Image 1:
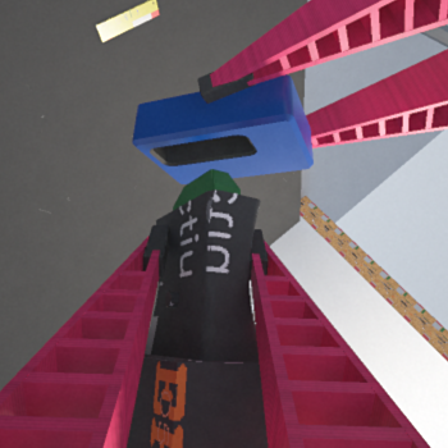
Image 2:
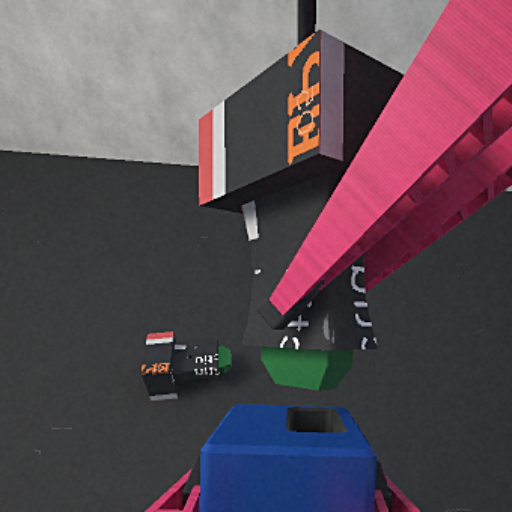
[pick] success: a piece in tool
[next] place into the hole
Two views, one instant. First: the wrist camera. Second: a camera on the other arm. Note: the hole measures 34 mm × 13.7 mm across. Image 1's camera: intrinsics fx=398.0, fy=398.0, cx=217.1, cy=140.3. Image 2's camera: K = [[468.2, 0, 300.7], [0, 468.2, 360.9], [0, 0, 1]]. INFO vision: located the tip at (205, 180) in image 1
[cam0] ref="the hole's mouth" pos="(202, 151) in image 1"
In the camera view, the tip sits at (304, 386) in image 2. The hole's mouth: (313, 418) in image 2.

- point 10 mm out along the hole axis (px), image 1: (201, 178)
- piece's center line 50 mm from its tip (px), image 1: (197, 346)
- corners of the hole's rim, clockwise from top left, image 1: (149, 150), (243, 135), (256, 153), (168, 166)
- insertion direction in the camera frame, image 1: [0.03, -0.88, 0.48]
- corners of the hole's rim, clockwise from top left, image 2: (290, 407), (332, 408), (344, 432), (289, 430)
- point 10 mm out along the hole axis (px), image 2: (315, 383)
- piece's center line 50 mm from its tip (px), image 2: (305, 206)
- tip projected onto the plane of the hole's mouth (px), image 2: (303, 417)
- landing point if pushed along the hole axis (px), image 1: (206, 155)
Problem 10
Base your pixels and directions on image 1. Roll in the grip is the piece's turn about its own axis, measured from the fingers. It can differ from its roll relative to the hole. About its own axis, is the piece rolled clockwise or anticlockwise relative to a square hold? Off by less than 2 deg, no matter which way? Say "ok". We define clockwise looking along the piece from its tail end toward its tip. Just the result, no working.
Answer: clockwise
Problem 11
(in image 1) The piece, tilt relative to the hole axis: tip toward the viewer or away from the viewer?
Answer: toward
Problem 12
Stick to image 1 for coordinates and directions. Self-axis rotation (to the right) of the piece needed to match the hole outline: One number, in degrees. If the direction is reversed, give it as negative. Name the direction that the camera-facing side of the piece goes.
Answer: 38
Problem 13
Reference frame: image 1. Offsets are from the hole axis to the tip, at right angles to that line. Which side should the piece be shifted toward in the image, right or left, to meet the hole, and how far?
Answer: Left, 1.3 mm
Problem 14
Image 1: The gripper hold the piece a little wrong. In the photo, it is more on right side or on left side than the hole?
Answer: Right side
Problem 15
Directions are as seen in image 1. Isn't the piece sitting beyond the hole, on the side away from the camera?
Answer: Yes
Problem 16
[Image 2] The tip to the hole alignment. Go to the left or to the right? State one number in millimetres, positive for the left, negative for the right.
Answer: -3.0
